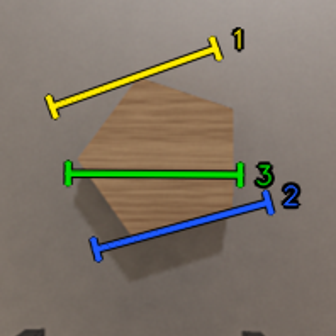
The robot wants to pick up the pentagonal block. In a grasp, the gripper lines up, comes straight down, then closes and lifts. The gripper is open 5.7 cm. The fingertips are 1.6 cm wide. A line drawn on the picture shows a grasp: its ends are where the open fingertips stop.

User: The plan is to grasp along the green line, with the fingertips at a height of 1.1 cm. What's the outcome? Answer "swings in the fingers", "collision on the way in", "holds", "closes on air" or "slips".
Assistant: holds
